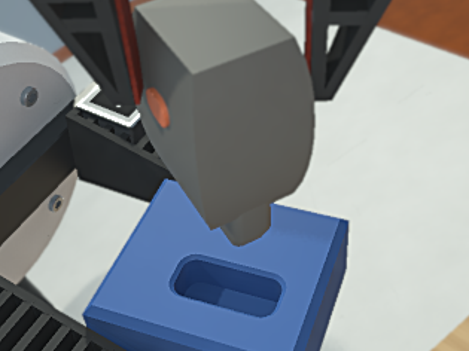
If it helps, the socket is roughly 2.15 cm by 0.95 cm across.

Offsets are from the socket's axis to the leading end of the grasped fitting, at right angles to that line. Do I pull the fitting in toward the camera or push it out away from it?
Push it out away from the camera, 2 mm.

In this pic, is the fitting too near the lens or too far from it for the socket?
Too near

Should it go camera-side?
No.

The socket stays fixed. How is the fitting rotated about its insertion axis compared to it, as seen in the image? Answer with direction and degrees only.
clockwise 41 degrees

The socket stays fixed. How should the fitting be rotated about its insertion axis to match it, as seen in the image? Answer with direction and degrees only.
counterclockwise 41 degrees

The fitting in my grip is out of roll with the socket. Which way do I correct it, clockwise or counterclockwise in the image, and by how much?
Counterclockwise, by 41°.

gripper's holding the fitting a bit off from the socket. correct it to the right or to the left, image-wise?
to the left

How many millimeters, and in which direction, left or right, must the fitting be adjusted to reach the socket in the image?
2 mm, left

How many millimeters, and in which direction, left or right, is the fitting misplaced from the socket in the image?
2 mm, right

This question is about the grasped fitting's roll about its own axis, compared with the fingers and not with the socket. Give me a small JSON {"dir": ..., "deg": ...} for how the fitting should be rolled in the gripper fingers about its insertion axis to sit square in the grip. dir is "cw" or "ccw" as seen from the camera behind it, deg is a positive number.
{"dir": "cw", "deg": 30}

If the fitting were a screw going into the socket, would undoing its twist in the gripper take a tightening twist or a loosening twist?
It would take a tightening twist of 30 degrees.

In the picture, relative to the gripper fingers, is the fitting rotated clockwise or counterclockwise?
It's rotated counterclockwise.
